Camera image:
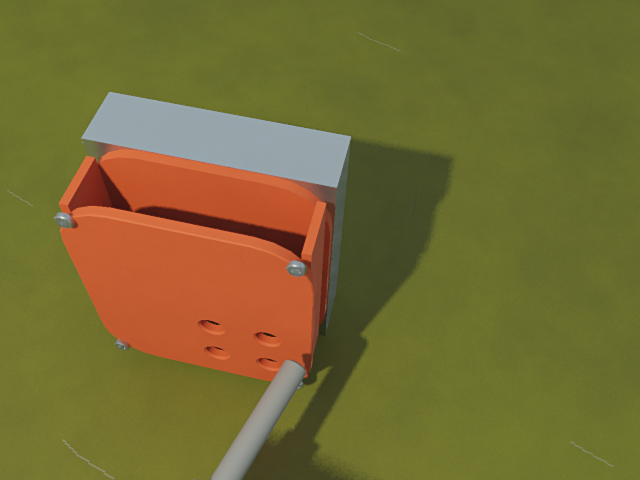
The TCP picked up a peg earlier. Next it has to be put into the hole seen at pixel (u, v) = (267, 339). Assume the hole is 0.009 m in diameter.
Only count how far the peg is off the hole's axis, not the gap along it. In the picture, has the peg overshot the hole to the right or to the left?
It has overshot to the right.

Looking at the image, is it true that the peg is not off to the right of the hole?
No

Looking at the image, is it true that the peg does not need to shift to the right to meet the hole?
Yes

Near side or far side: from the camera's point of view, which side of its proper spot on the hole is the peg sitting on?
Near side

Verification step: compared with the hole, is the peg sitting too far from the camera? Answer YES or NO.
NO

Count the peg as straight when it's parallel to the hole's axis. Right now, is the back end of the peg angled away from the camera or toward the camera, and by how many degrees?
Away from the camera, 3 degrees

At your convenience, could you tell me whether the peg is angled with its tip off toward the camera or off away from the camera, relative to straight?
Toward

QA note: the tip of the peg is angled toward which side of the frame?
Right

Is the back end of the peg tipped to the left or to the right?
left
